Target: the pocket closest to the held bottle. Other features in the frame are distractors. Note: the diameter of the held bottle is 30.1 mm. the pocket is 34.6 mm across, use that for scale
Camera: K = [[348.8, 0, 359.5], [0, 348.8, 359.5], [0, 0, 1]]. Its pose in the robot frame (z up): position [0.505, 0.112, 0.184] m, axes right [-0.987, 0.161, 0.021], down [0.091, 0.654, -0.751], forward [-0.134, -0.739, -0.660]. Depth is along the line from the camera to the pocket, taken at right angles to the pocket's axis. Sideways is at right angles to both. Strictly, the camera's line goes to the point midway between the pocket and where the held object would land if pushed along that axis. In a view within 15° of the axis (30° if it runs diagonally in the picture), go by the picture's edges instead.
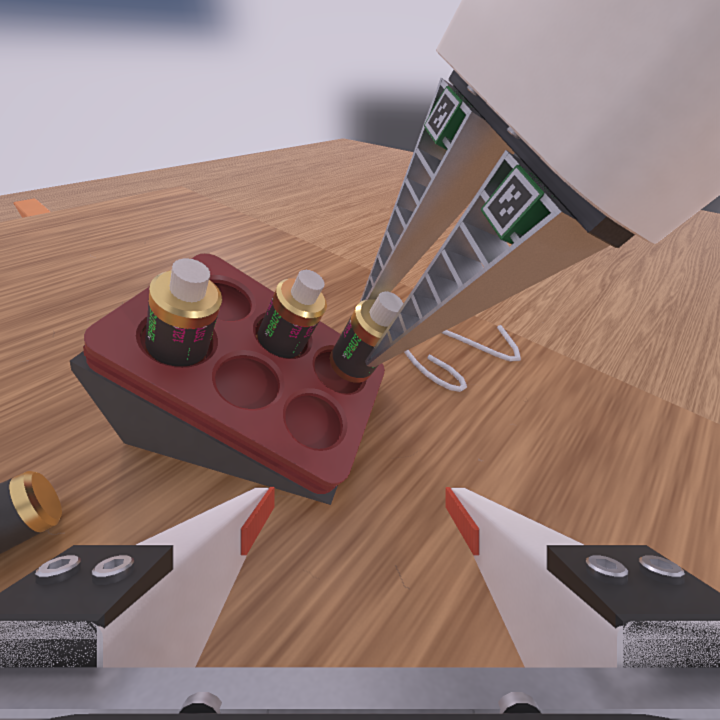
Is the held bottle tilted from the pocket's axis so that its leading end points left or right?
Right

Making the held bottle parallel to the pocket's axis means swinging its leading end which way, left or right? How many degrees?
Left, 4°

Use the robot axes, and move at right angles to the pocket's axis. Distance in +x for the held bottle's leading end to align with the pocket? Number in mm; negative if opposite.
6.4

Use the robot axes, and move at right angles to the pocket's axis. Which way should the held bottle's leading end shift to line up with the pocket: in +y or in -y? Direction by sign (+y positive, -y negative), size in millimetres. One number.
4.3

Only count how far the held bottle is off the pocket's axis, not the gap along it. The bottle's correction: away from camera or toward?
Toward the camera.

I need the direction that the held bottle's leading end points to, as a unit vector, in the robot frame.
[0.34, -0.22, -0.92]

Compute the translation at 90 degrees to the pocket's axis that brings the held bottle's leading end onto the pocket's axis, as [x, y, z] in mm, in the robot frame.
[6.4, 4.3, 2.1]

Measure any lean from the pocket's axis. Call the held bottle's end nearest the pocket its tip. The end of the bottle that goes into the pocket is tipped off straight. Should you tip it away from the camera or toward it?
toward

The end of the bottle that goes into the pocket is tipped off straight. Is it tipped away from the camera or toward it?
away

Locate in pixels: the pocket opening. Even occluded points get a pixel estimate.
(340, 368)

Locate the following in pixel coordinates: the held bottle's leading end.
(350, 364)

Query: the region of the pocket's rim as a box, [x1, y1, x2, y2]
[315, 347, 364, 392]

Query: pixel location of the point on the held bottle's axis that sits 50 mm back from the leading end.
(383, 313)

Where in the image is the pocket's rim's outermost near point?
(327, 384)

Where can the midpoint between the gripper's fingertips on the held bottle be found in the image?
(363, 341)

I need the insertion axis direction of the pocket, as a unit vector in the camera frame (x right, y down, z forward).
[-0.46, 0.57, 0.68]

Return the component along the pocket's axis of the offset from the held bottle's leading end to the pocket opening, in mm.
1.3 mm

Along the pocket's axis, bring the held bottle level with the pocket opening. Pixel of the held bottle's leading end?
(349, 365)

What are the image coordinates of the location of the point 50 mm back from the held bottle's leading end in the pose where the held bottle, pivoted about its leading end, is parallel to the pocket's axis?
(389, 314)
